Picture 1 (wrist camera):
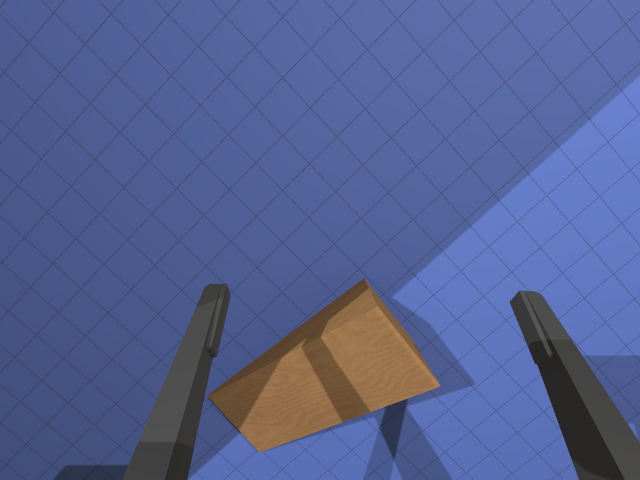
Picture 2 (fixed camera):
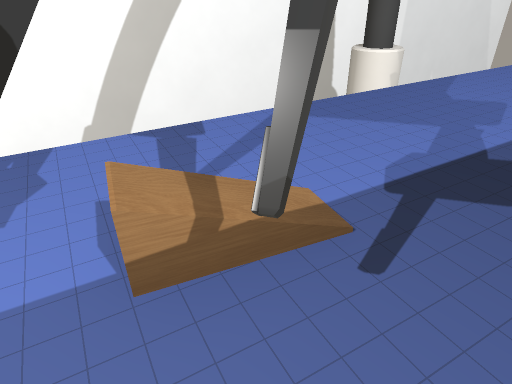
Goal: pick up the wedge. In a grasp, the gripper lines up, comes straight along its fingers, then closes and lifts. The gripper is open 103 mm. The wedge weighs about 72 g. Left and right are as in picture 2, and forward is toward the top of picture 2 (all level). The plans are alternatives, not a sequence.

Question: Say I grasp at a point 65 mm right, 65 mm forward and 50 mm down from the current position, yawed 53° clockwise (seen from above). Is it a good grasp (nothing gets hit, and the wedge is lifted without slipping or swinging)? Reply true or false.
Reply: true

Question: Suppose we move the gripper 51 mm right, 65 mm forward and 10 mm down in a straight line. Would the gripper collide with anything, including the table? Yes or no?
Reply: No

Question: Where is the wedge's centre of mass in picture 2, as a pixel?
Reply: [206, 218]

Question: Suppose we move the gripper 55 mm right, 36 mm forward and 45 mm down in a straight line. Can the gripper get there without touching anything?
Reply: No.

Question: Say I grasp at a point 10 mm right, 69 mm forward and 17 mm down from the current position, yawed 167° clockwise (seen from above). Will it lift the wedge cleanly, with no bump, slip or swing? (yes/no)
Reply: no

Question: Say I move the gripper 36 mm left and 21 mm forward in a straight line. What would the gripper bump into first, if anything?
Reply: Nothing

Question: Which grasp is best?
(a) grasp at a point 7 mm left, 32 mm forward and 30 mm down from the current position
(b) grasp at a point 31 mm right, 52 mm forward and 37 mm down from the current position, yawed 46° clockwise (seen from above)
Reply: (b)

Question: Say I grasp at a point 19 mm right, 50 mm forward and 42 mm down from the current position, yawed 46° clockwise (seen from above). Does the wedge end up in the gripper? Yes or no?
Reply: Yes

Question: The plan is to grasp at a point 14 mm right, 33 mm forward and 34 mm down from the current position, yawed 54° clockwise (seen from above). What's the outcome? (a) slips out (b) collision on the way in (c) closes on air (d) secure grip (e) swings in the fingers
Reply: d

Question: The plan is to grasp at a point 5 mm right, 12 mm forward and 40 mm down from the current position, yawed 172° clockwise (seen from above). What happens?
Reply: A finger catches its edge, and pushes it aside.
